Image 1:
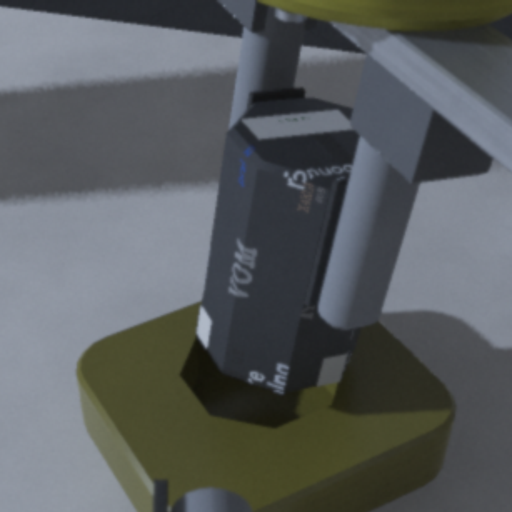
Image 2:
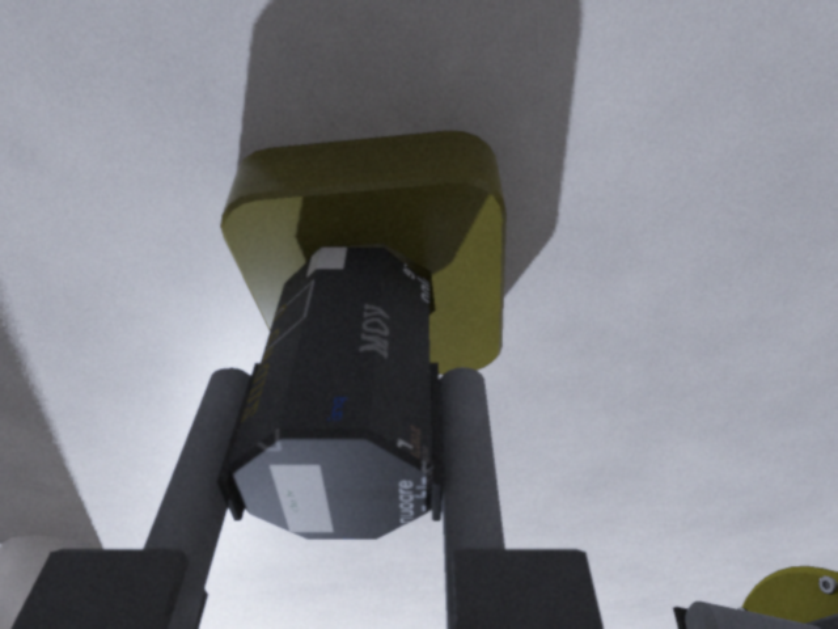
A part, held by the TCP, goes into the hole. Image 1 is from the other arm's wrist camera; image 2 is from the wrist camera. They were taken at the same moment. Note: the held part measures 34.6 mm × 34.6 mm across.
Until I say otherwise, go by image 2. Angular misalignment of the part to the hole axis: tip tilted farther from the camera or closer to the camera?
farther

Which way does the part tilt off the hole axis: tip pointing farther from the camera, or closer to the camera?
farther

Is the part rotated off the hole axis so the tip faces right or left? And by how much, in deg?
2° right

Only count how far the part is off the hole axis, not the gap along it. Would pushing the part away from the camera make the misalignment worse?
No

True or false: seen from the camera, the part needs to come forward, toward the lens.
False

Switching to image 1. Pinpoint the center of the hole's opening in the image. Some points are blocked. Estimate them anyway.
(261, 367)

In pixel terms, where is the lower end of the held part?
(275, 343)

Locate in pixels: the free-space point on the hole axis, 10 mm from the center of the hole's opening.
(262, 336)

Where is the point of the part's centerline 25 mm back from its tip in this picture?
(295, 254)

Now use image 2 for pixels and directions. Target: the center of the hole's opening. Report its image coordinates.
(364, 297)

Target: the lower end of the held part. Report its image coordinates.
(358, 302)

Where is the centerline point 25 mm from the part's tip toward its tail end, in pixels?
(349, 377)

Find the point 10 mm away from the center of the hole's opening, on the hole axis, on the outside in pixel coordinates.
(362, 326)

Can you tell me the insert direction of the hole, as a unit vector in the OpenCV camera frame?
[-0.02, -0.76, 0.65]

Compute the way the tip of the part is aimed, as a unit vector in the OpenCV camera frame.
[0.00, -0.65, 0.76]

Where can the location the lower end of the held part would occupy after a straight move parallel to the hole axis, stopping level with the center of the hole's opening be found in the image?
(360, 287)

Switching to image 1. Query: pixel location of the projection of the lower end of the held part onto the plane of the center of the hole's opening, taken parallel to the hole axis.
(275, 360)
